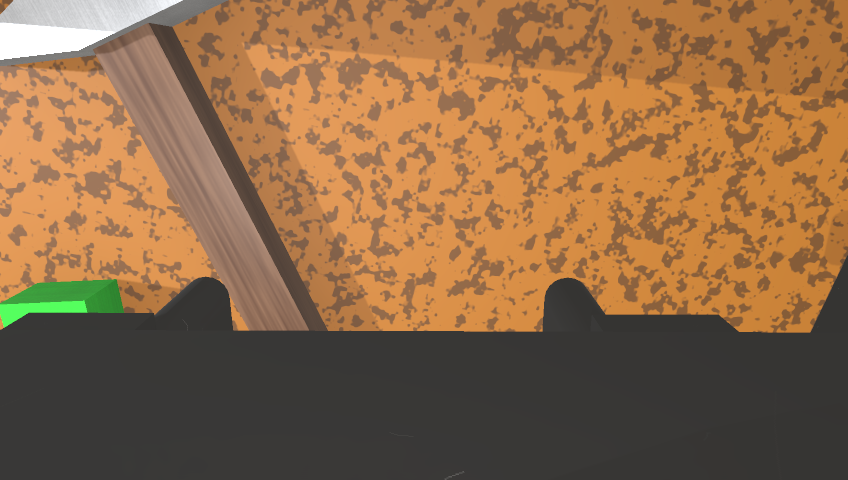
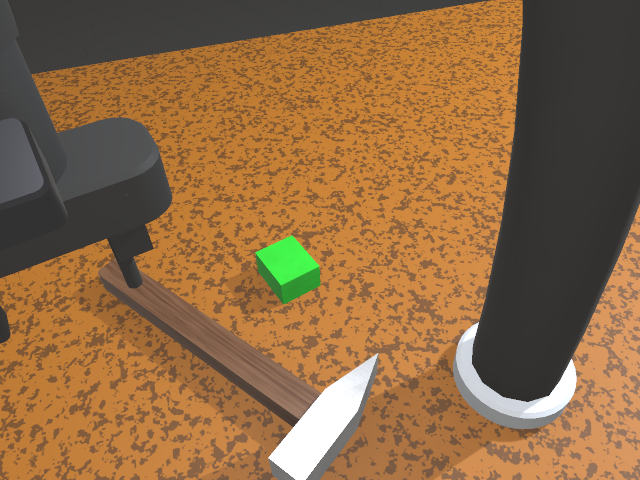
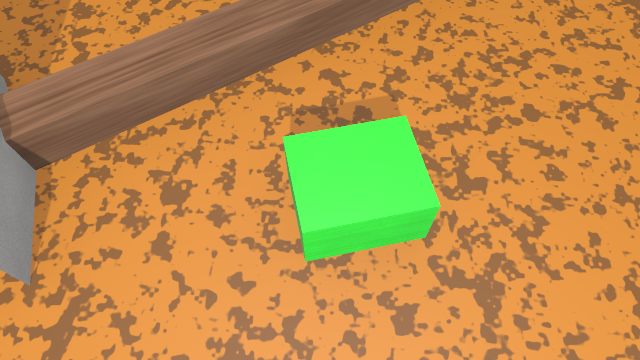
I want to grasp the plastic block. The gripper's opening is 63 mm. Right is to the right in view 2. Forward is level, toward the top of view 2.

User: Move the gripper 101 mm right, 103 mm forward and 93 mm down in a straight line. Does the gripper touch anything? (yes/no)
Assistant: no
